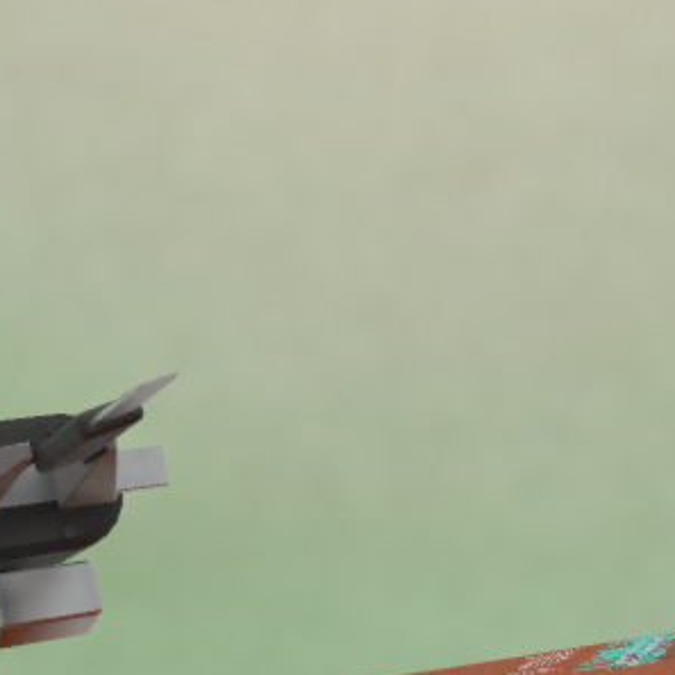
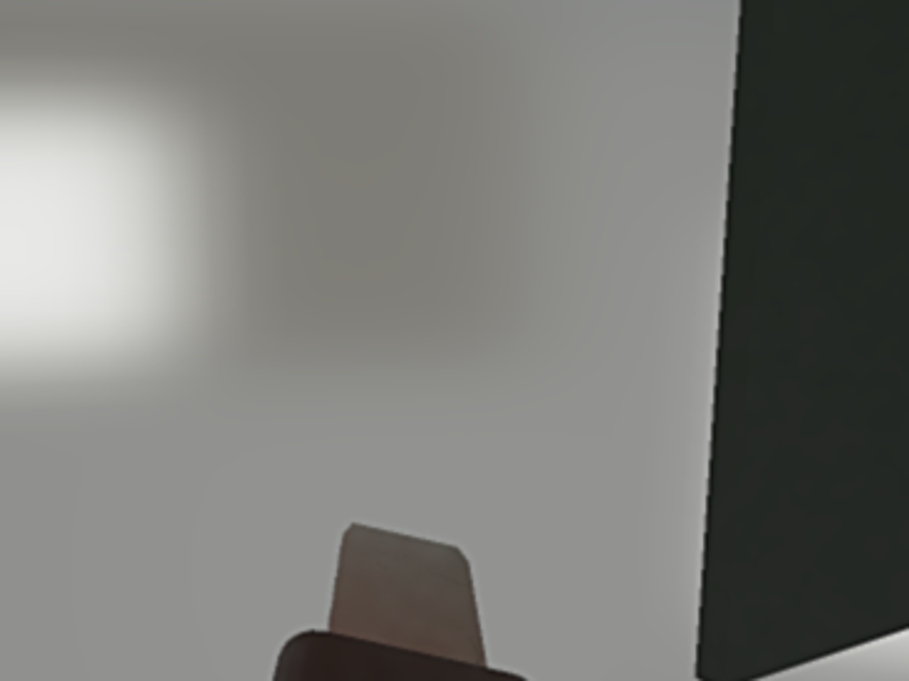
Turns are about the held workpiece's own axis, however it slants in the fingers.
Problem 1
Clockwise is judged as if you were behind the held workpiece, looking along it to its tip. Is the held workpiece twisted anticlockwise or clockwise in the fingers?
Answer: clockwise

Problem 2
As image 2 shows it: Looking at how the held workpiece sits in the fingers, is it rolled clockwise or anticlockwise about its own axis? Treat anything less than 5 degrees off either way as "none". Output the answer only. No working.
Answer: clockwise

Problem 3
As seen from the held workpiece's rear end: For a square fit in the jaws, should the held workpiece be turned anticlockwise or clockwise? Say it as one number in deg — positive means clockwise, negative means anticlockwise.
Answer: -13

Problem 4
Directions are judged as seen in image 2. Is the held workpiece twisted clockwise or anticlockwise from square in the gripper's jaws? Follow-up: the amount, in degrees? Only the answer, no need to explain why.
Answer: 13 degrees clockwise
